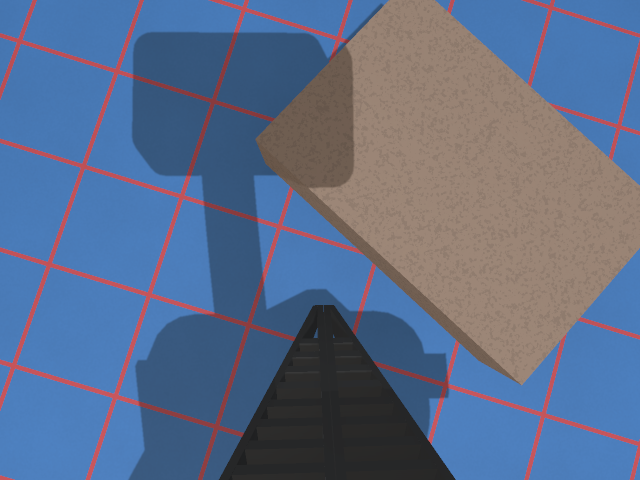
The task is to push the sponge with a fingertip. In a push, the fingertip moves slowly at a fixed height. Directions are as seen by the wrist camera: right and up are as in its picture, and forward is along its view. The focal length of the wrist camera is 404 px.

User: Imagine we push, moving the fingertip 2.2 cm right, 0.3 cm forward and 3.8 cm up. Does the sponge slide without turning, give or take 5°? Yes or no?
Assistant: No
